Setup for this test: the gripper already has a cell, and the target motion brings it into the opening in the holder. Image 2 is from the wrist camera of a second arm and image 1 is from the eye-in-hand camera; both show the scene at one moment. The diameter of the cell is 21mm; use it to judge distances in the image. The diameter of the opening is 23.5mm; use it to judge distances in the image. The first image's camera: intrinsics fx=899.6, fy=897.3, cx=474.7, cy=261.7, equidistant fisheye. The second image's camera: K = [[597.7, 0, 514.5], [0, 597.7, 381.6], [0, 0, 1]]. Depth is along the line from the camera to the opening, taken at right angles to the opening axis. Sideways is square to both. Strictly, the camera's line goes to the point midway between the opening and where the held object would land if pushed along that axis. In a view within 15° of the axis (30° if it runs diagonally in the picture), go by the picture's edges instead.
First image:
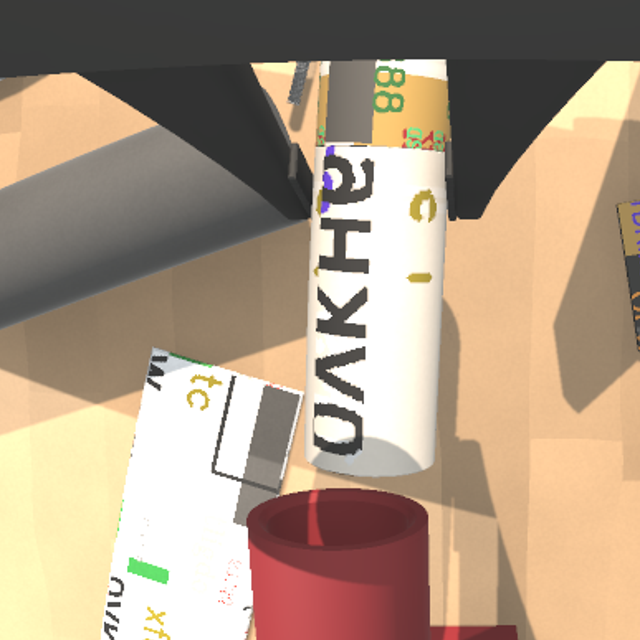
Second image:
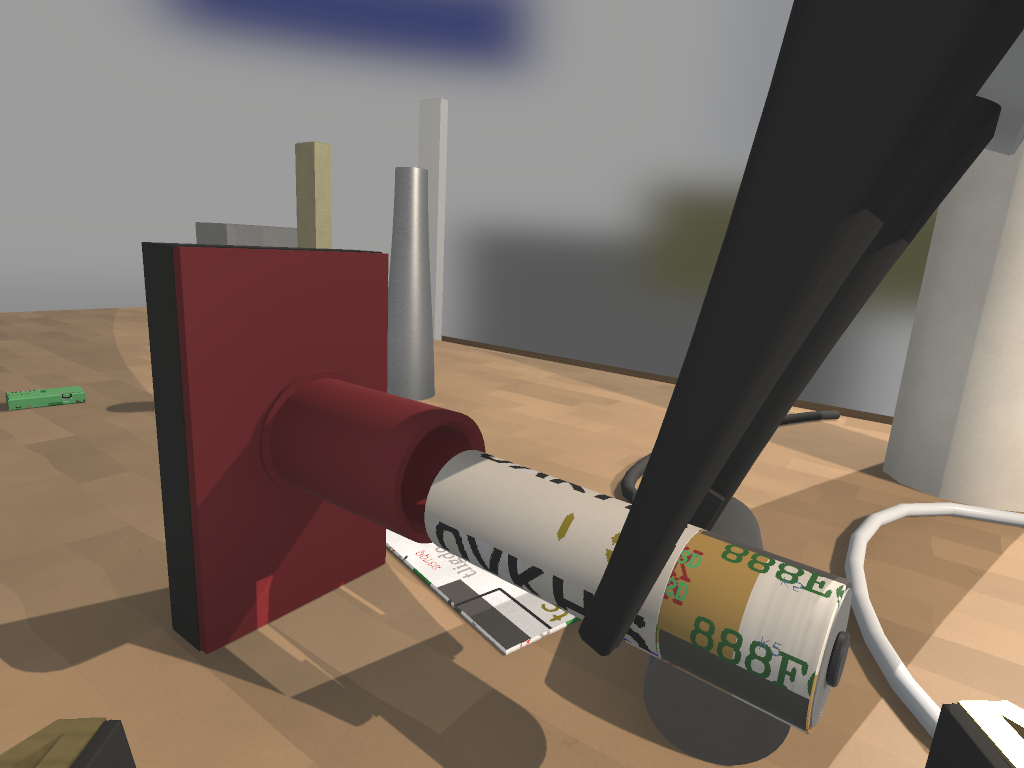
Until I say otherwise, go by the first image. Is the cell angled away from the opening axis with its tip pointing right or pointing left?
left

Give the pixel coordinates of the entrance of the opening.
(337, 516)

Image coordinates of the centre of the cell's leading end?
(369, 459)

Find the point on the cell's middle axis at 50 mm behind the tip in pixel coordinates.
(383, 145)

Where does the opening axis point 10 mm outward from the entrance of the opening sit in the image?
(335, 458)

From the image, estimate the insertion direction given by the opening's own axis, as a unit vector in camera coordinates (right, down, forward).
[0.00, 1.00, 0.07]

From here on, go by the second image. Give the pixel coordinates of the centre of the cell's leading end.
(461, 498)

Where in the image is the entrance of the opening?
(443, 477)

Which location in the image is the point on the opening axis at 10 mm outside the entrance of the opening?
(478, 490)

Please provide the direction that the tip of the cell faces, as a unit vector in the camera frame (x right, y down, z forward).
[-0.77, -0.19, 0.60]

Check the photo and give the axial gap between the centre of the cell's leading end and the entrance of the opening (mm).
10.0 mm

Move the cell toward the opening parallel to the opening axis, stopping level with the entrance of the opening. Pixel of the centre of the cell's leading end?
(426, 485)

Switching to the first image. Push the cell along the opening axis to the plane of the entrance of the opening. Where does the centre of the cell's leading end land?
(371, 516)
